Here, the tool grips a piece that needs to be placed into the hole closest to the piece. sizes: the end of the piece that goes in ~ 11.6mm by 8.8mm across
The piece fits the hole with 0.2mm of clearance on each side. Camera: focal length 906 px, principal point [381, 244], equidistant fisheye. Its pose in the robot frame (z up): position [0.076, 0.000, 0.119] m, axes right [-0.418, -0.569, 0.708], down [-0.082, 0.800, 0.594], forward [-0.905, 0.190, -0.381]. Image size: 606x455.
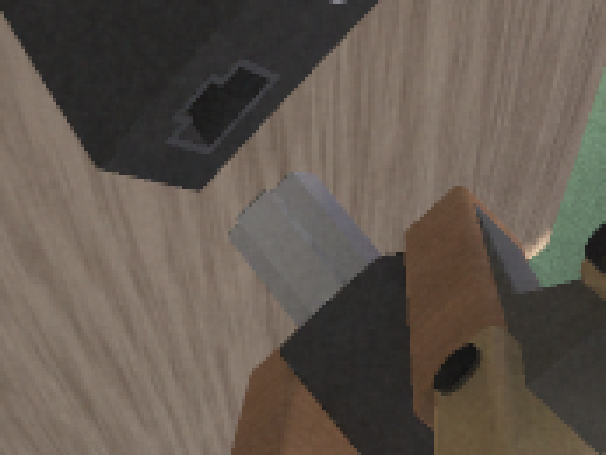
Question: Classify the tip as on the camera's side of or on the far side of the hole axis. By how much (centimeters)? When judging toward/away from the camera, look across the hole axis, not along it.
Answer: far side, 0.42 cm
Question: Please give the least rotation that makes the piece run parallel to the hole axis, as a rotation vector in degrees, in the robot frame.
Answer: [2, 9, -2]
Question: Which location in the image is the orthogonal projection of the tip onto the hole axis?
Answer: [277, 177]
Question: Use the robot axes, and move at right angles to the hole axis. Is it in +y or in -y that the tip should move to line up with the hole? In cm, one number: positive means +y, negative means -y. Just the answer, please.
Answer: -0.37
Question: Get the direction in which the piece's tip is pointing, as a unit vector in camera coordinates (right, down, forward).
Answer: [-0.63, -0.76, 0.18]
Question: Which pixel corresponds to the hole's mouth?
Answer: [223, 108]
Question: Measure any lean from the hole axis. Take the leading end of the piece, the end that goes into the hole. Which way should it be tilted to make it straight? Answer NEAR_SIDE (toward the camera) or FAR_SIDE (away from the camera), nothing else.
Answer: FAR_SIDE
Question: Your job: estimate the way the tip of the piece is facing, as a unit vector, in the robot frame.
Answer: [0.16, -0.22, -0.96]
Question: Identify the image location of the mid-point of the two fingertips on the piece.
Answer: [381, 313]
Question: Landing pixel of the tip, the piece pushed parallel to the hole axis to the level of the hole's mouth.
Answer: [218, 134]
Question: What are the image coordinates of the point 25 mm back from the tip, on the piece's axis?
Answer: [399, 363]
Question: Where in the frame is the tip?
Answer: [270, 202]
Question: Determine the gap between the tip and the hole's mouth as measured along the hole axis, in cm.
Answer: 1.23 cm
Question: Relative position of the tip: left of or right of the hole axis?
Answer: left
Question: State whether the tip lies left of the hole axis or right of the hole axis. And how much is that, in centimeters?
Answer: left, 0.25 cm
